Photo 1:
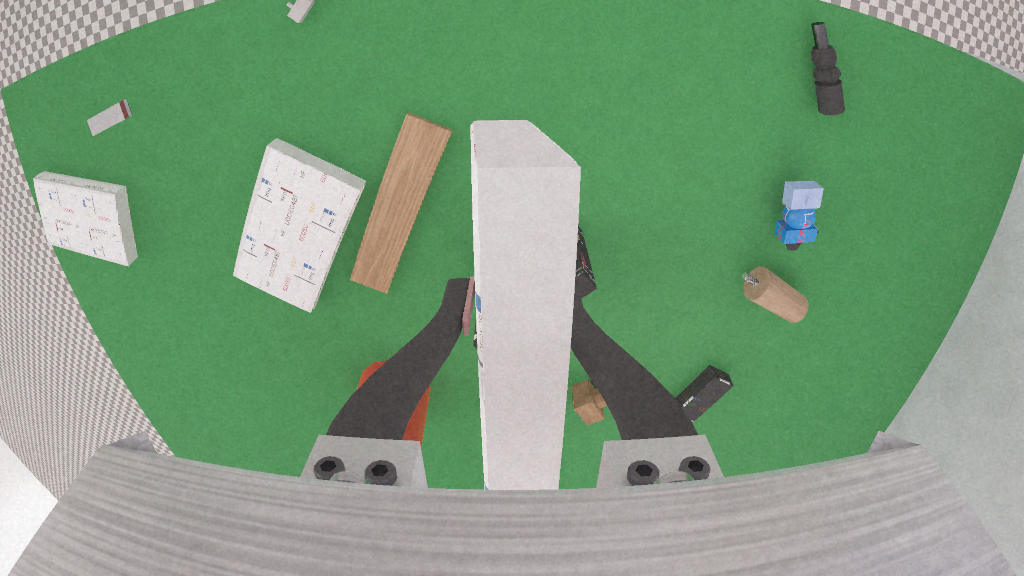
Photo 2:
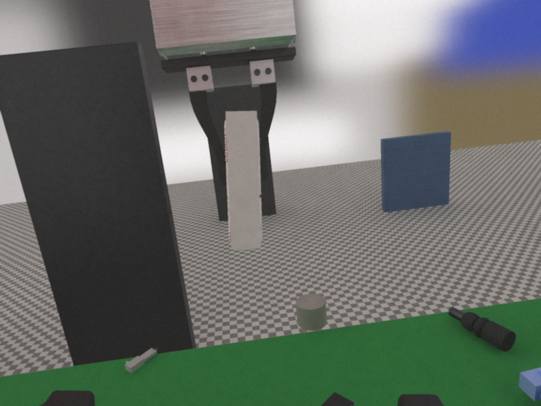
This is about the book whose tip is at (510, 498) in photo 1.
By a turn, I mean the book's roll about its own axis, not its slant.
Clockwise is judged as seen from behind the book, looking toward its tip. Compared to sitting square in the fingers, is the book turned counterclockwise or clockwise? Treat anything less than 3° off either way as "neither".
counterclockwise

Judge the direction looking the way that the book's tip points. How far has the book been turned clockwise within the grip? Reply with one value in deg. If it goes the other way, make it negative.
-5
